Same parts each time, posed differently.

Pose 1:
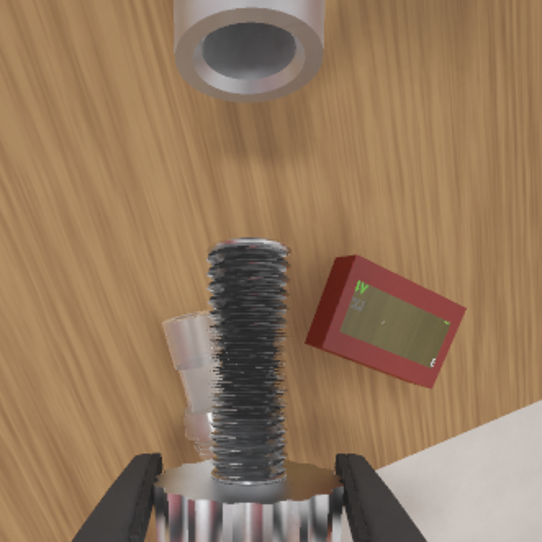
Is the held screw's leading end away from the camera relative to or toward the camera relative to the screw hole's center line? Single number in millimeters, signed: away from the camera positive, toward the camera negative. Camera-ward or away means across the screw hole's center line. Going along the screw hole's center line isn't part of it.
0

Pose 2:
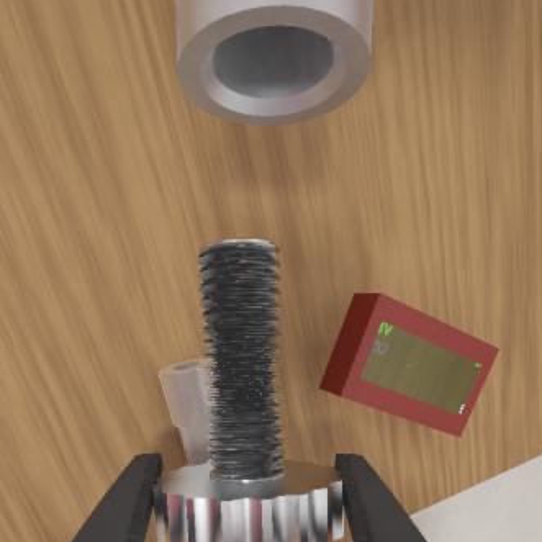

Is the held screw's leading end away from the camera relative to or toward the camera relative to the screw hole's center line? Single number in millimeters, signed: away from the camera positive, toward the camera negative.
28

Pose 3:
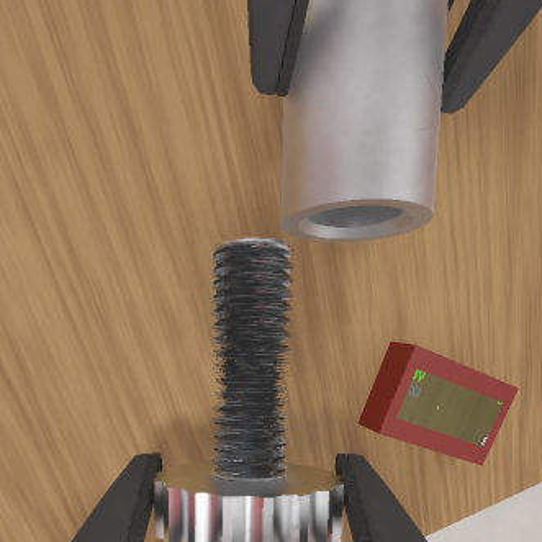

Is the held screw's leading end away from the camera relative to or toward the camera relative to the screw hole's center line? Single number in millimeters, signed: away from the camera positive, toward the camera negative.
5

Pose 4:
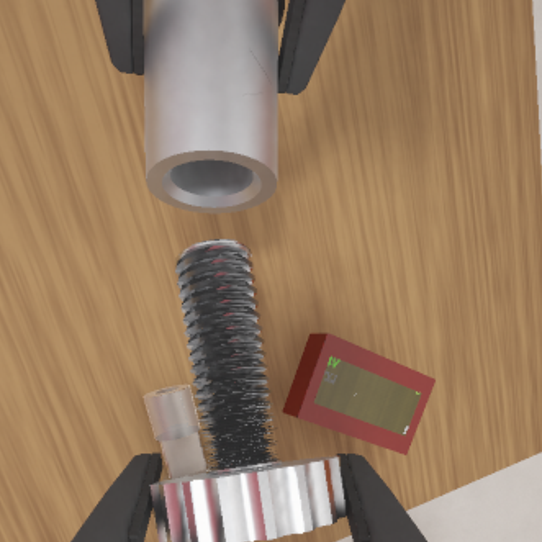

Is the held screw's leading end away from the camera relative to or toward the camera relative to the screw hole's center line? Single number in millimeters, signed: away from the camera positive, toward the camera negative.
2

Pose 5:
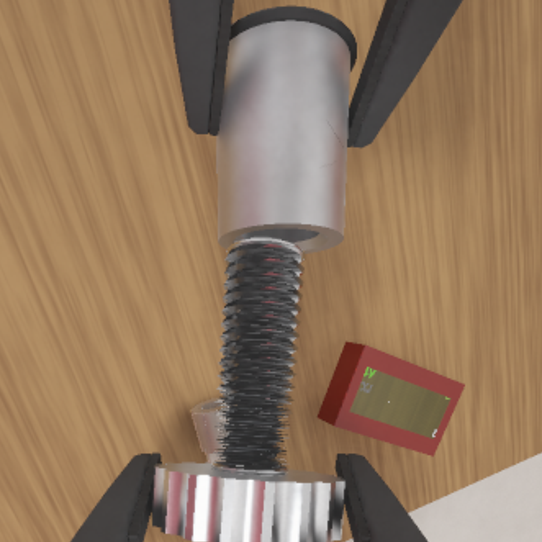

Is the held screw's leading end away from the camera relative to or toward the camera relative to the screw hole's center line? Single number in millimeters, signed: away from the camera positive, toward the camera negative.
-5

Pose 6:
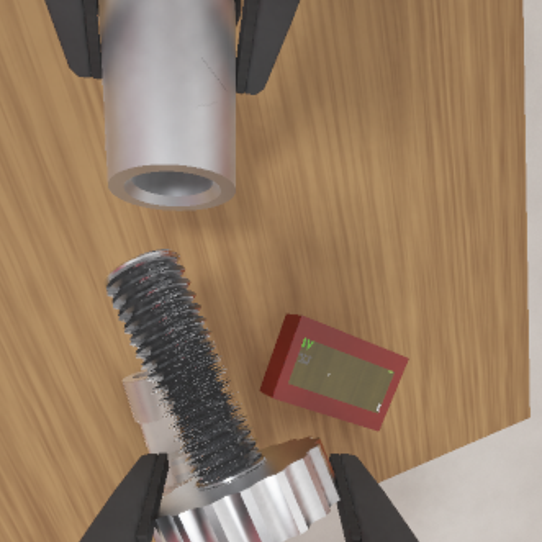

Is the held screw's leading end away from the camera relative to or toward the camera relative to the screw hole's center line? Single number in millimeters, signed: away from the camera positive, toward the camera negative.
-9

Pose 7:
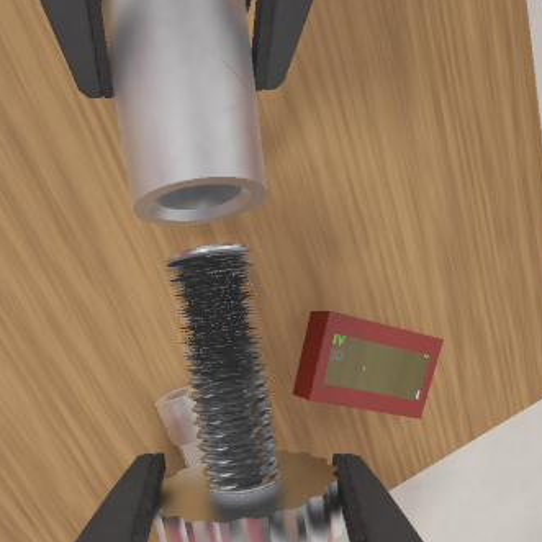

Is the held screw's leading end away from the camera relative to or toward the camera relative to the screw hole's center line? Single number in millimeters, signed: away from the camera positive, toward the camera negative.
-10

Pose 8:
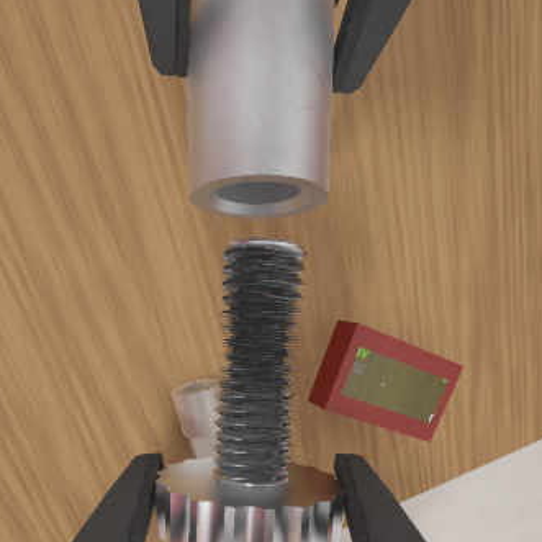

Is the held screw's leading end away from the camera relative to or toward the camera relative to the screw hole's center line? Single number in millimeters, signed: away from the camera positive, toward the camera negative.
-4
